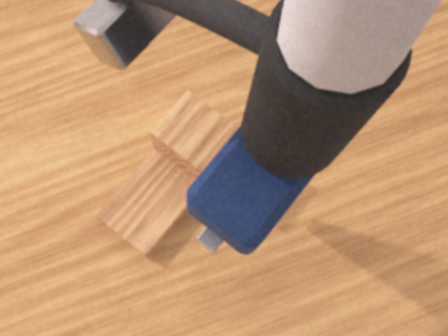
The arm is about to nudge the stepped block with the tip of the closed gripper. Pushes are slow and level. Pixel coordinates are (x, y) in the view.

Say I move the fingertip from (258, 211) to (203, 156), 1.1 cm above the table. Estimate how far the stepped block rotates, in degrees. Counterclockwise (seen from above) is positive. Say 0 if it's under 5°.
15
